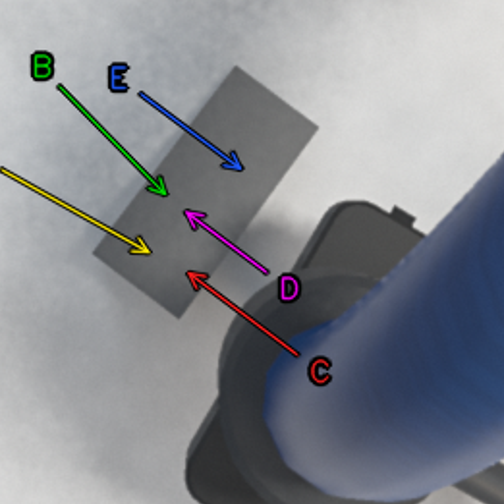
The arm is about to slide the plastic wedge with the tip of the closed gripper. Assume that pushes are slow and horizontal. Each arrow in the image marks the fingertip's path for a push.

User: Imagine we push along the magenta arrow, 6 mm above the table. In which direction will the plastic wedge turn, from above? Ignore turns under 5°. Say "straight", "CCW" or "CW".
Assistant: straight

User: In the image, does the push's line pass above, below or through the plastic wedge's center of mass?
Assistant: Through it

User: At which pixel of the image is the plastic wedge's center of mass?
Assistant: (188, 214)

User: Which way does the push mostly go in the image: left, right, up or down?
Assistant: left

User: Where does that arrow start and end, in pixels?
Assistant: From (266, 272) to (187, 212)
